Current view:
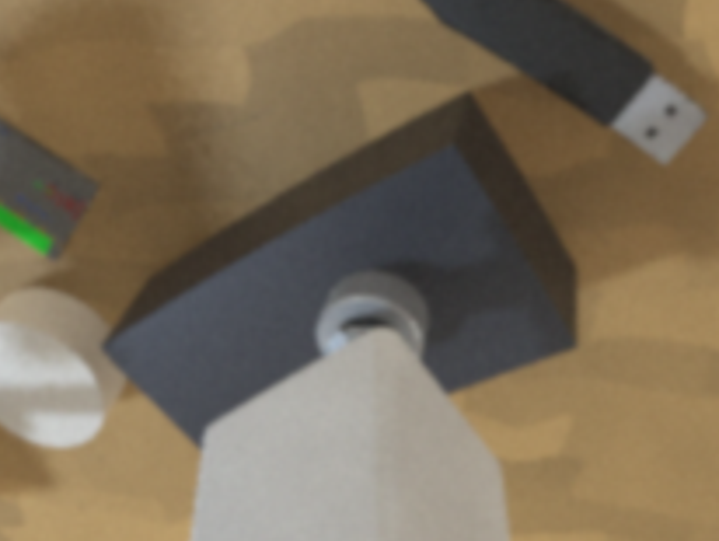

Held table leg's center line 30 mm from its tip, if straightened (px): (310, 486)
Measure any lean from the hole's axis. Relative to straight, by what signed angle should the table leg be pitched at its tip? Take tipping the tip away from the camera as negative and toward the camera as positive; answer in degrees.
+5°
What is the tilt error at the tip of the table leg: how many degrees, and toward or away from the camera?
5° away from the camera
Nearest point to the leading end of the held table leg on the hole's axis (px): (364, 353)
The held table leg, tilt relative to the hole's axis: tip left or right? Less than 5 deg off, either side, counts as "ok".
Left
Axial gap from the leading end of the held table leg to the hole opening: 3.0 mm
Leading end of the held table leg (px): (355, 351)
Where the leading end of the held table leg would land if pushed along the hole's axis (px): (359, 341)
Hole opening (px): (368, 342)
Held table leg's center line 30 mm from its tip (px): (355, 483)
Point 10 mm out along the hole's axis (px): (355, 380)
